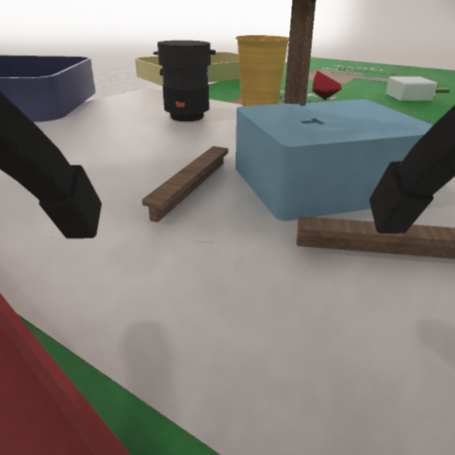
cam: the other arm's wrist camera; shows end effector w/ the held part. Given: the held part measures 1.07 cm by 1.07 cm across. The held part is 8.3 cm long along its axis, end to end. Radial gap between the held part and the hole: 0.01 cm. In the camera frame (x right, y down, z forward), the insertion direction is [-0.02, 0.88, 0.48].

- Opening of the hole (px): (311, 121)
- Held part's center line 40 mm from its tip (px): (302, 14)
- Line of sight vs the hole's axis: 75°
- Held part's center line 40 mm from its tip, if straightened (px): (302, 14)
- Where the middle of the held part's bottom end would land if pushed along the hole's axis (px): (292, 123)
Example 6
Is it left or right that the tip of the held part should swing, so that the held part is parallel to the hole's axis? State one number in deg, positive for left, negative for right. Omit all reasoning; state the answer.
0
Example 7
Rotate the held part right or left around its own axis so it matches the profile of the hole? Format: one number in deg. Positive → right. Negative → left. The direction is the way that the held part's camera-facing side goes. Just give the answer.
+25
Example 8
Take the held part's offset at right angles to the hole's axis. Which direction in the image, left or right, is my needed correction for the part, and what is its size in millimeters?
Right, 9.3 mm
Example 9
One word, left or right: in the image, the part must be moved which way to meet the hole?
right
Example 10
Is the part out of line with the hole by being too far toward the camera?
Yes
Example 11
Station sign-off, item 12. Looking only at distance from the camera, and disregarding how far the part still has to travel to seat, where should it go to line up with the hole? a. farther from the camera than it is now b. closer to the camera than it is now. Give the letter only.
a
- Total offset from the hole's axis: 10.5 mm
